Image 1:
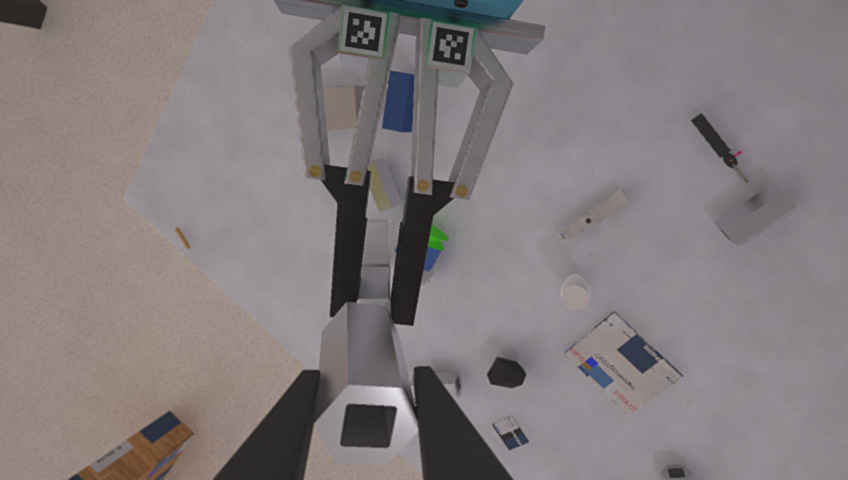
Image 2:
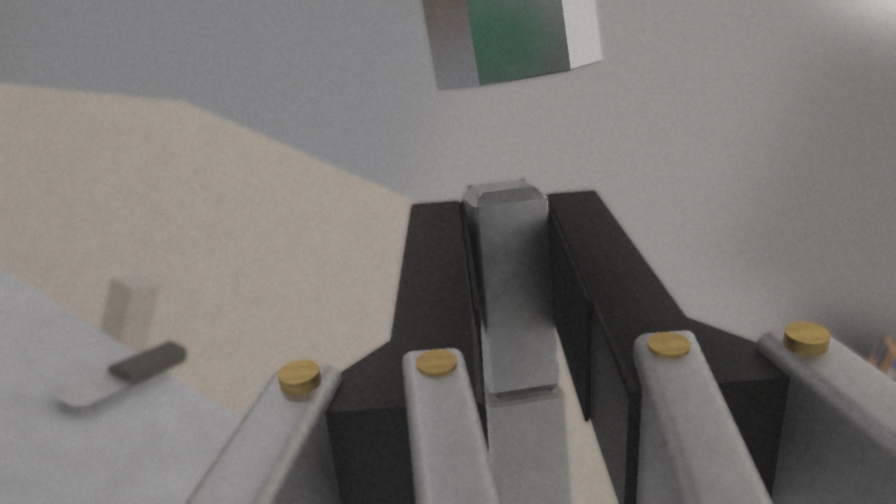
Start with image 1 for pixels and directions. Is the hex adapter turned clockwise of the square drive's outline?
Yes.
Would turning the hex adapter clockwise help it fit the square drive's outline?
No.
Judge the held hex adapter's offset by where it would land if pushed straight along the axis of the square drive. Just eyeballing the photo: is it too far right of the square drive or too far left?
It's too far left.
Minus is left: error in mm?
-4.1 mm
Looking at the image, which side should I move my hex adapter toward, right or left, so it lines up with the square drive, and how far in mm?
Right, 4.1 mm
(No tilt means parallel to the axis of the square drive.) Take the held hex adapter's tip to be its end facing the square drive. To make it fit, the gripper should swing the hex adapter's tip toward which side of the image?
Right
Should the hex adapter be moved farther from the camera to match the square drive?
Yes
